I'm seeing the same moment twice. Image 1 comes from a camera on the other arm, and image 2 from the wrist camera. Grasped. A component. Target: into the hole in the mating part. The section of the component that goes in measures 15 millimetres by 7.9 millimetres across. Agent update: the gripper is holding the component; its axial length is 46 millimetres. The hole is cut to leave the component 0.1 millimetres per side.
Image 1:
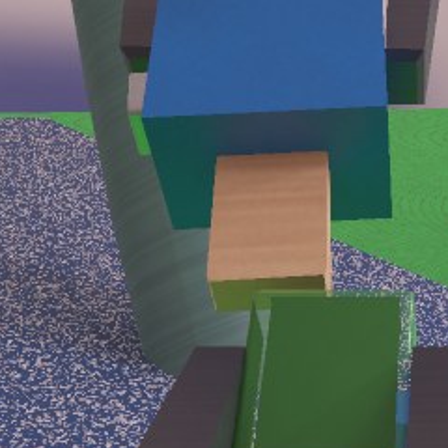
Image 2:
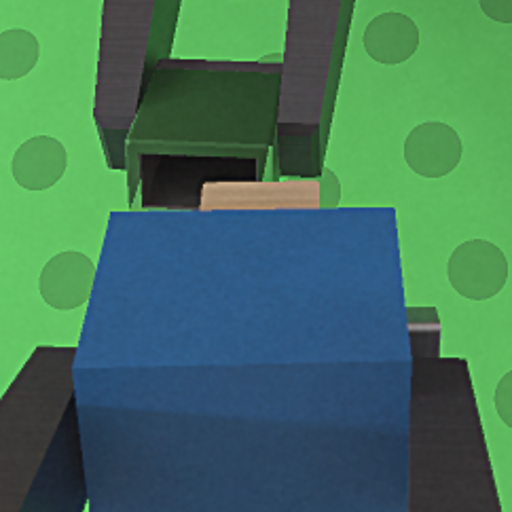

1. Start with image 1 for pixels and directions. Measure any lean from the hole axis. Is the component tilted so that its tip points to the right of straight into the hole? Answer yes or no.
yes
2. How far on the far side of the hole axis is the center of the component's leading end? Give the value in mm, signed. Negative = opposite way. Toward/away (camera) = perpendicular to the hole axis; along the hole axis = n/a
2.2
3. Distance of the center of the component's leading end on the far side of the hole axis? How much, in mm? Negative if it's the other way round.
2.2
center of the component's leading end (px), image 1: (270, 293)
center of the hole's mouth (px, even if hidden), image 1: (337, 315)
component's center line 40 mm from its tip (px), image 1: (279, 64)
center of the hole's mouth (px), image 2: (199, 183)
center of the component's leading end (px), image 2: (262, 205)
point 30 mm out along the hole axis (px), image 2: (157, 327)
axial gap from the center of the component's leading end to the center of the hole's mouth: 3.6 mm
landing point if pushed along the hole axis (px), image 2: (265, 190)
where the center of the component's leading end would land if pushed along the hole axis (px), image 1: (266, 318)
